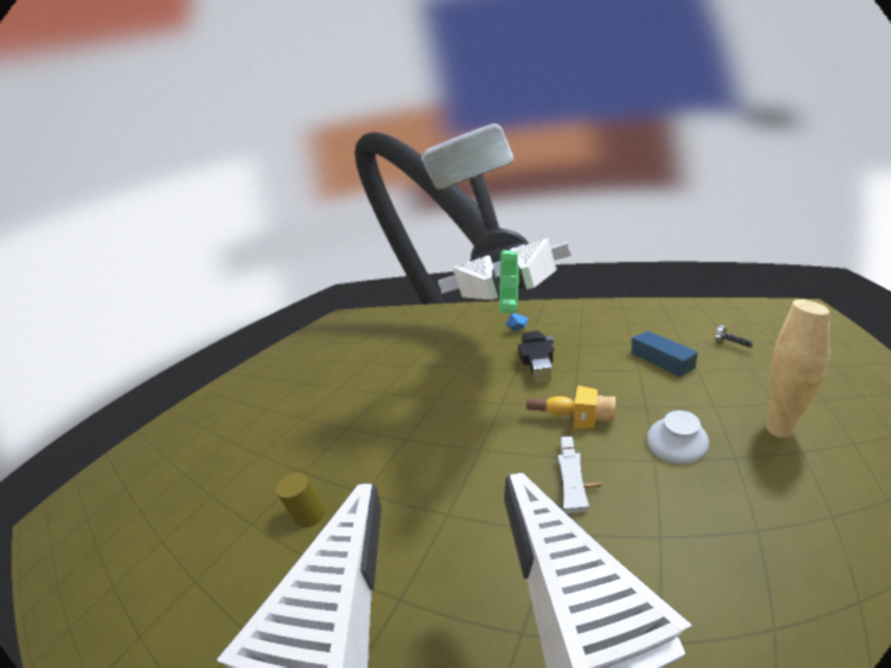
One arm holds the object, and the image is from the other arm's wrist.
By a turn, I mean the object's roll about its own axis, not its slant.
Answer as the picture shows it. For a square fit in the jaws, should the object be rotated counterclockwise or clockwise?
counterclockwise
